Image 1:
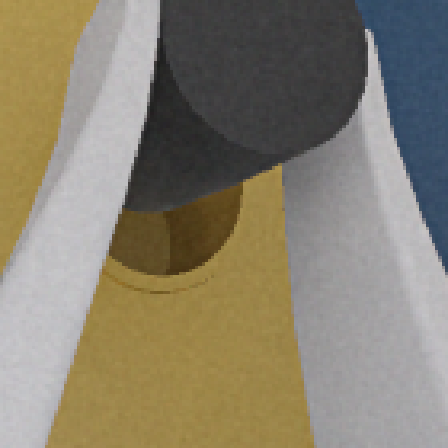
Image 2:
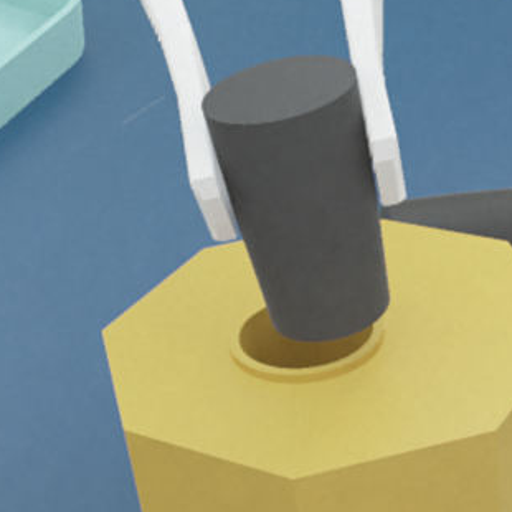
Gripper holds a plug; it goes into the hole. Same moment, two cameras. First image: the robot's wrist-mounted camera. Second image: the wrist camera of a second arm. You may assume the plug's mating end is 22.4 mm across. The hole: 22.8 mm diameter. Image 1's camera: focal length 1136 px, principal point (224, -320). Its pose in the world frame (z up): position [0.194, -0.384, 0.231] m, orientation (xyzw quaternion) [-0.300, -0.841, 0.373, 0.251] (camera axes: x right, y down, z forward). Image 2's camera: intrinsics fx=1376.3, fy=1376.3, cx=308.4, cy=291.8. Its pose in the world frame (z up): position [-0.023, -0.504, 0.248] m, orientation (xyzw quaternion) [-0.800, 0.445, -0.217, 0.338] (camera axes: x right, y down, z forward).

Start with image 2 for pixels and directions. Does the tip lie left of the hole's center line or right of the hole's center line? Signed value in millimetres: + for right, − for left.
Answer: +5
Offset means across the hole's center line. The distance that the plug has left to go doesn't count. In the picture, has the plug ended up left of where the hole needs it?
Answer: No
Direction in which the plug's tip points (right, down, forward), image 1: [-0.38, 0.55, 0.74]
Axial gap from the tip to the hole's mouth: 6 mm
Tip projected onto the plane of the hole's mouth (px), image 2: (334, 338)
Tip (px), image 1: (147, 131)
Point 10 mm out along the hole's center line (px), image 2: (298, 279)
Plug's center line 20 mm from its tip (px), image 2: (305, 200)
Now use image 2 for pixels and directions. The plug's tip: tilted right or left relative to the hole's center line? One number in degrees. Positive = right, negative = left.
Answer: +6
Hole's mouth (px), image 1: (161, 181)
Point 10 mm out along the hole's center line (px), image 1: (180, 161)
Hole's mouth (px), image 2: (305, 330)
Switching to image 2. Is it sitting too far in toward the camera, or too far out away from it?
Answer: Too far in toward the camera
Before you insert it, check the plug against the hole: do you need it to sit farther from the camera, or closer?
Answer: Farther
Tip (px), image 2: (330, 307)
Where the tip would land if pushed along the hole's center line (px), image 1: (136, 144)
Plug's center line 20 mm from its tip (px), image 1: (202, 87)
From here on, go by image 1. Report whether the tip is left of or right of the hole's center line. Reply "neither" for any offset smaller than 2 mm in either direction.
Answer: Left
